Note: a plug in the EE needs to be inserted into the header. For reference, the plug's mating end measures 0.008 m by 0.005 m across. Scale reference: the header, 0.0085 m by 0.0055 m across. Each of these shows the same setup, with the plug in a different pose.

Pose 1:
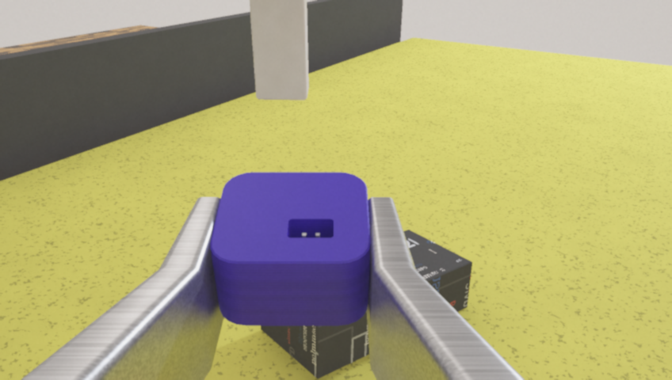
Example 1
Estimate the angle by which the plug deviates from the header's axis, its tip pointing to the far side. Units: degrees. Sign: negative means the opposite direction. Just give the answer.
-3
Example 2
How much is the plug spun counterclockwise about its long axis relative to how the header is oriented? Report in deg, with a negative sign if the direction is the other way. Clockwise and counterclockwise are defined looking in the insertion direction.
-2
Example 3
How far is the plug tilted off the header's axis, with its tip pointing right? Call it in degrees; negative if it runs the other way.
0
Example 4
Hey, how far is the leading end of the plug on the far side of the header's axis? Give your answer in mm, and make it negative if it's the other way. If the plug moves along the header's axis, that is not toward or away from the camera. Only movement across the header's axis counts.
1
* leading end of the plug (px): [282, 93]
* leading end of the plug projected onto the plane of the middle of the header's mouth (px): [290, 226]

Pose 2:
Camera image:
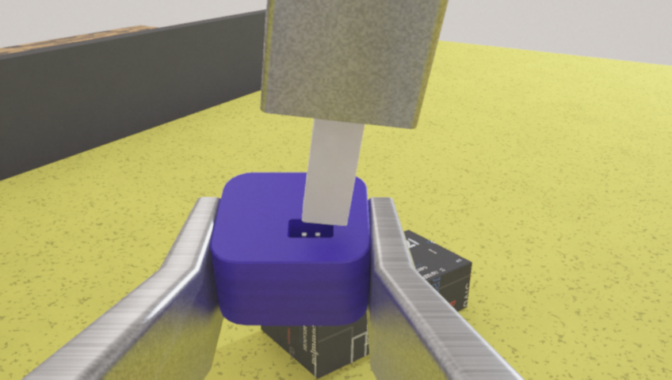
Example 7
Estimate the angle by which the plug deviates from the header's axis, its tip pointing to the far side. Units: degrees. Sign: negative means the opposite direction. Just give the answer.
1
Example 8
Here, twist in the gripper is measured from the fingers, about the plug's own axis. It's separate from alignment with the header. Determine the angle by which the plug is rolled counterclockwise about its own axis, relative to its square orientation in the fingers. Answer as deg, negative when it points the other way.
0
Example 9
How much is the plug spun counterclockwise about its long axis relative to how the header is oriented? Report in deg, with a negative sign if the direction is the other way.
0
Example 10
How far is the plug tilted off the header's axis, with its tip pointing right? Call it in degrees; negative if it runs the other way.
-7
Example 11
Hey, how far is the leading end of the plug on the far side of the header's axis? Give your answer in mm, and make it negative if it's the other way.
-1
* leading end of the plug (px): [324, 216]
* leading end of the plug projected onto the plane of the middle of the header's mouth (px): [324, 232]

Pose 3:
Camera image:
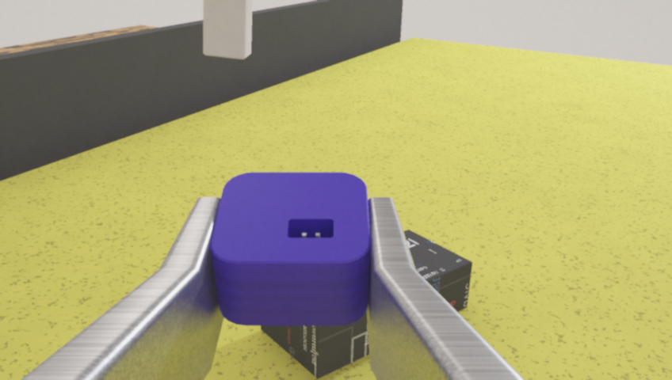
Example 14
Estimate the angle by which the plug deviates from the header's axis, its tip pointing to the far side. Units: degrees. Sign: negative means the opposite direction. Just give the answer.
-12
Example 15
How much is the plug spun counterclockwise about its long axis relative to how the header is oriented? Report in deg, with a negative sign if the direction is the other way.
-9
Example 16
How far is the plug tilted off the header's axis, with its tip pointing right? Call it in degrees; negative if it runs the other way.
-6
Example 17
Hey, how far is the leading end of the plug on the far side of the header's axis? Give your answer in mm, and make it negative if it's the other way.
23
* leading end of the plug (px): [227, 54]
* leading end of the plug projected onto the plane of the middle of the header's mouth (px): [239, 163]

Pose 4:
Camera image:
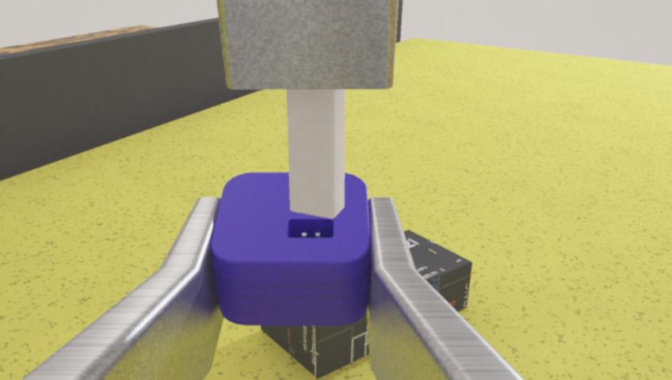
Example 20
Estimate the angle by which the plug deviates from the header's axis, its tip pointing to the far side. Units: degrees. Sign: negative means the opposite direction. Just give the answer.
-12
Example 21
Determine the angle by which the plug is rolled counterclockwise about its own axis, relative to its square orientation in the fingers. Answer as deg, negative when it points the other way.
-22
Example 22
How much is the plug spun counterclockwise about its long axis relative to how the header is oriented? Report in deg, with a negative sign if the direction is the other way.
-22
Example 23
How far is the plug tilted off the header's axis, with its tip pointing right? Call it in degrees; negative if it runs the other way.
-1
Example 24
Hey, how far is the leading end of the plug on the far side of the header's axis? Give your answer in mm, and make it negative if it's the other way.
-7
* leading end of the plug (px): [317, 209]
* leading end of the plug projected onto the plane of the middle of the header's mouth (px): [318, 254]

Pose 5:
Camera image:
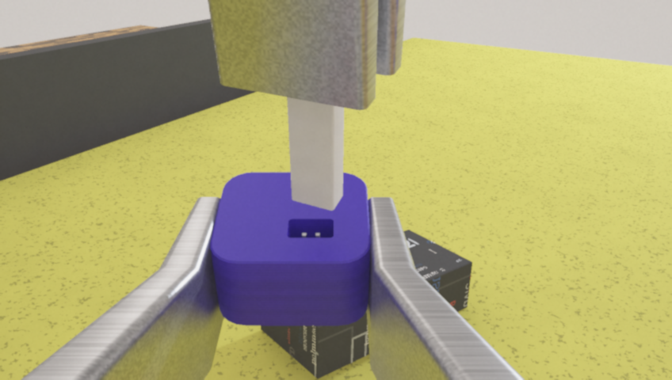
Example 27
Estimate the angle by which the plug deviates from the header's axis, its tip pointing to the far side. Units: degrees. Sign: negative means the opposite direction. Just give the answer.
3
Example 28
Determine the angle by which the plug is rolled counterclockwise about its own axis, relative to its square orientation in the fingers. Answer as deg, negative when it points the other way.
0
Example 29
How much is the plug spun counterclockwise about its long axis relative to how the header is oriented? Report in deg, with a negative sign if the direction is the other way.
-22
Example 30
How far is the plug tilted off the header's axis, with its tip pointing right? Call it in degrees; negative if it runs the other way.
0
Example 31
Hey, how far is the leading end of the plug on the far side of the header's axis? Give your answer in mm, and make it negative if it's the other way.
0
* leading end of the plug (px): [317, 198]
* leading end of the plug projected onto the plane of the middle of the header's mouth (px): [318, 229]

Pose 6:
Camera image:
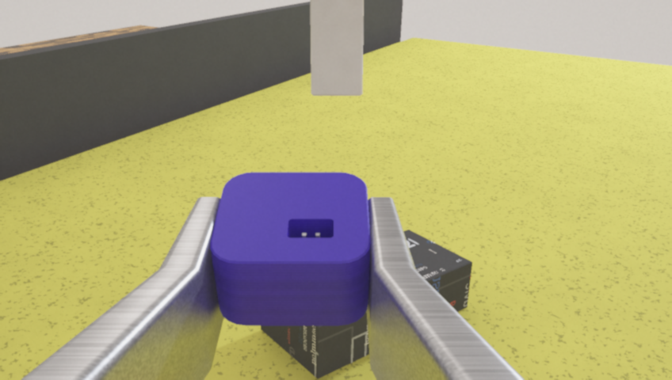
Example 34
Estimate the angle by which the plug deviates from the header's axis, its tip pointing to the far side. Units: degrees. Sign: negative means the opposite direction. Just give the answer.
-19
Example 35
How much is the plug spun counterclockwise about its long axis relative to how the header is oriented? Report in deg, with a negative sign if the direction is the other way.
0
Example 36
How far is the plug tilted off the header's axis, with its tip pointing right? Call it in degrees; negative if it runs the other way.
-1
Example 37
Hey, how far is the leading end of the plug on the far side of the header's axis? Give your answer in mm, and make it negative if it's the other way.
0
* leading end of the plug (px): [336, 93]
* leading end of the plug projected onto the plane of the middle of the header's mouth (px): [336, 229]

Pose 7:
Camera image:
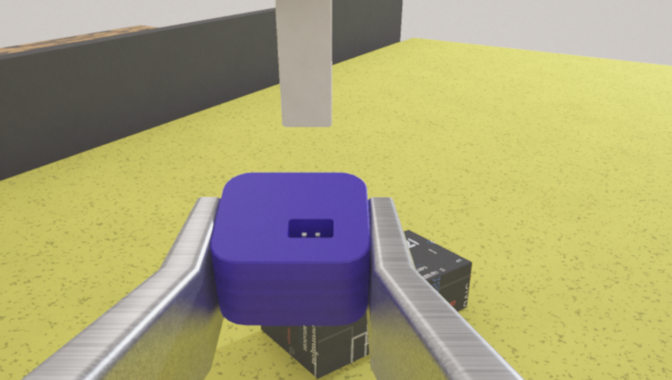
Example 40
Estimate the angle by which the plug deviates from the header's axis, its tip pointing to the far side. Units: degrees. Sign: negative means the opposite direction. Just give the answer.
0
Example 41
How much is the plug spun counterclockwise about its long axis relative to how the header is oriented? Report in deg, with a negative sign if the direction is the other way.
0
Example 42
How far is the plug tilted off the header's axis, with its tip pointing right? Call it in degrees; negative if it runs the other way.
0
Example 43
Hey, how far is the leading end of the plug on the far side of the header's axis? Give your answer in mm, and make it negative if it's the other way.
0
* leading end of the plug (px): [307, 119]
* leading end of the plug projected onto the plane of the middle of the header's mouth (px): [310, 228]

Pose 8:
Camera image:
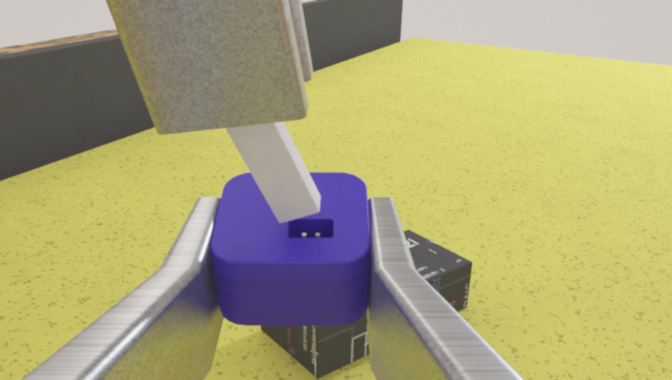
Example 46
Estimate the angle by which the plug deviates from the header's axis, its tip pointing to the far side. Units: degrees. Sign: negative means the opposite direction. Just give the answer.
0
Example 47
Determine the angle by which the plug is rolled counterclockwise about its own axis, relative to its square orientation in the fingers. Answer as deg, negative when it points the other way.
0
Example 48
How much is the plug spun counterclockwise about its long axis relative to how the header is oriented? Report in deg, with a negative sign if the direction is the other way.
-2
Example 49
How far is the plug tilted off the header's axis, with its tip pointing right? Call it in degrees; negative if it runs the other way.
21
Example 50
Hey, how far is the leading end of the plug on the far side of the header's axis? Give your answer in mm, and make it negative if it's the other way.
1
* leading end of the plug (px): [300, 210]
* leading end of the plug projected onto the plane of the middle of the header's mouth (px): [301, 224]
